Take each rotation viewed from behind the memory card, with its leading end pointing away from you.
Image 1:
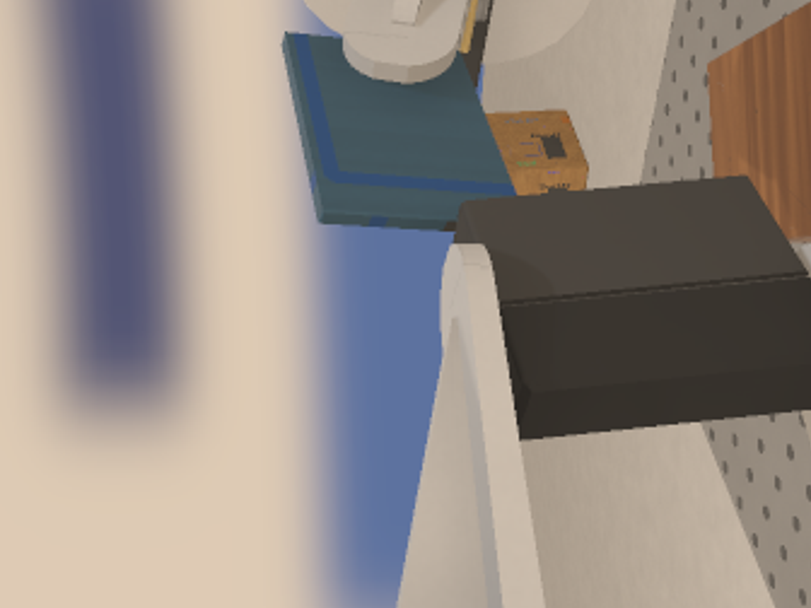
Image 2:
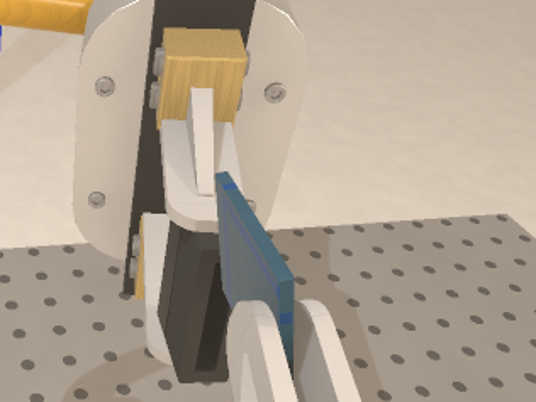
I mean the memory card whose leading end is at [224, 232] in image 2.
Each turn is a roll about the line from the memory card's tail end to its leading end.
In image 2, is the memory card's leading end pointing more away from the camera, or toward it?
Away
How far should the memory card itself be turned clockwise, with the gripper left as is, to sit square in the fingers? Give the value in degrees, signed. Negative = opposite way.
12.7
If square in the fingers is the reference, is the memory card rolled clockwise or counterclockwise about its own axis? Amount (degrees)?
Counterclockwise, 12.7 degrees
